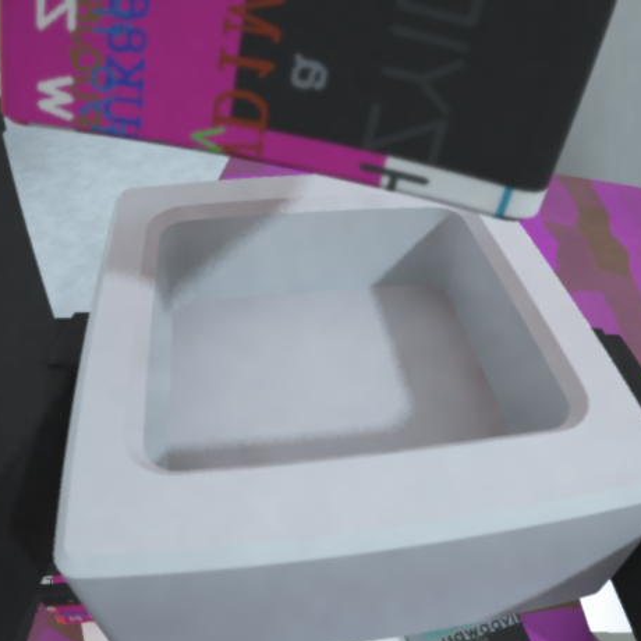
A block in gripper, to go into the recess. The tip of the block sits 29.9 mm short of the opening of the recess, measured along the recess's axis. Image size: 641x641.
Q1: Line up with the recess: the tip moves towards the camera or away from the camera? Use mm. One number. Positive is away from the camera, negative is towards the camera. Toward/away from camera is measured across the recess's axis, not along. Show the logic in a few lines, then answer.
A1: Tip at (298, 83), recess at (338, 294)
Gap along the axis ≈ 29.9 mm
Pushed straight in, it lands at (297, 277)
Its miss has a component of 16.4 px away from the camera
Scale that way ≈ 4.12 px/mm
Offset = 16.4 / 4.12 = 4.0 mm
=> -4.0
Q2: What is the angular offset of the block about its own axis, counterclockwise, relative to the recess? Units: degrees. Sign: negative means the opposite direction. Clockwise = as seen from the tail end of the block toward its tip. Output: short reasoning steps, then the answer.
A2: Across its tip, its midline runs from (107, 54) to (500, 132)
Matched to the recess, that would run from (89, 70) to (486, 112)
So it's rolled about 17° clockwise
=> -17
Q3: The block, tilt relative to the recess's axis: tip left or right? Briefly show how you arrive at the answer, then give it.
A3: Tip at (298, 83)
10 mm back along its center line: (312, 6)
If it were straight, that would be at (300, 5)
The difference has a component of 12.8 px right
At about 8.63 px/mm, that's 12.8 / 8.63 = 1.5 mm
Its tail end leans asin(1.5 / 10) = 9° that way, so its tip points left
=> Left
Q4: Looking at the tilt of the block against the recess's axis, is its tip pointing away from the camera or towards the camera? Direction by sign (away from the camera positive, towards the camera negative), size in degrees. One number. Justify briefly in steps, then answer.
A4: If it were straight, the block would be seen about 71° from end-on
It's seen about 73° from end-on
Its tail end leans 73 - 71 = 2° away from the camera, so its tip points towards the camera
=> -2
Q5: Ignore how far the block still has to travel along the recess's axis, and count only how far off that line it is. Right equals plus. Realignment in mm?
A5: 6.0 mm
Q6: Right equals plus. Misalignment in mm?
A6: -6.0 mm
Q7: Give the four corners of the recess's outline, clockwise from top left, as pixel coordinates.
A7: (159, 213), (457, 197), (585, 415), (138, 463)
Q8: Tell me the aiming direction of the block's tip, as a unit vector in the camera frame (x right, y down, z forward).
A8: [-0.19, 0.72, 0.67]
